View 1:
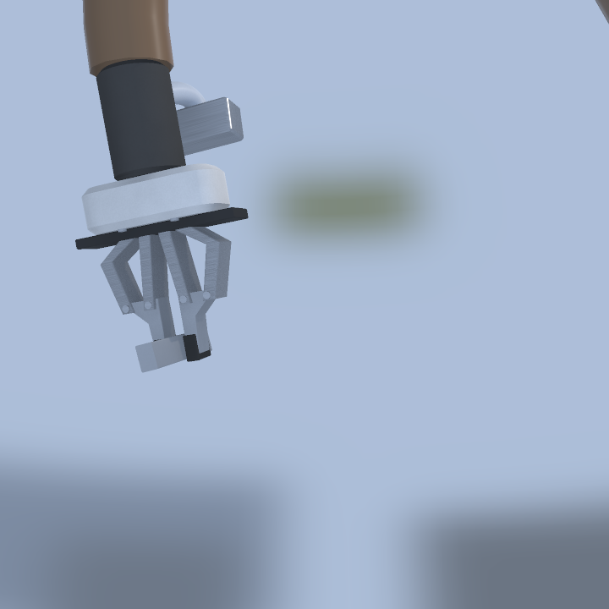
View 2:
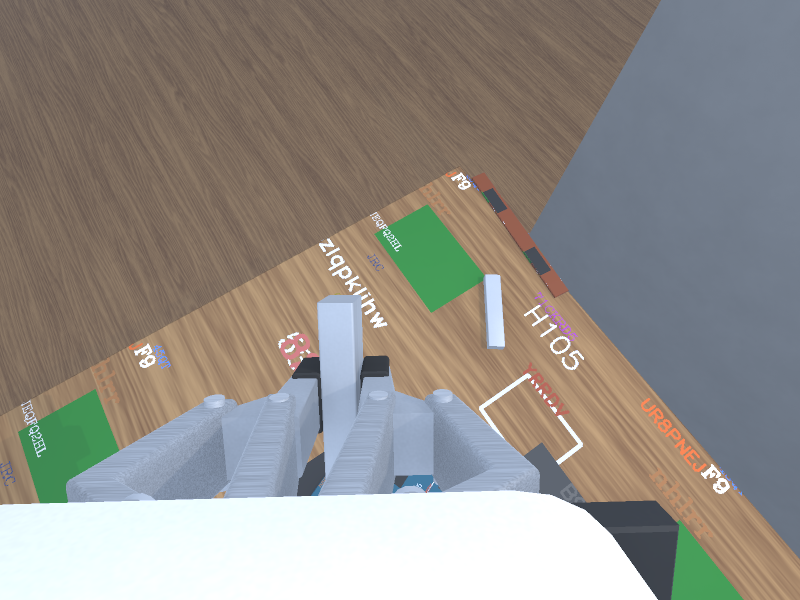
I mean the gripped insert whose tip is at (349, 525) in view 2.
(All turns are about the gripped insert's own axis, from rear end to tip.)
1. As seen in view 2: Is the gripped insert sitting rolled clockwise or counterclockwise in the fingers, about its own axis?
clockwise
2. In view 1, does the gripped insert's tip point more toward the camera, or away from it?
toward
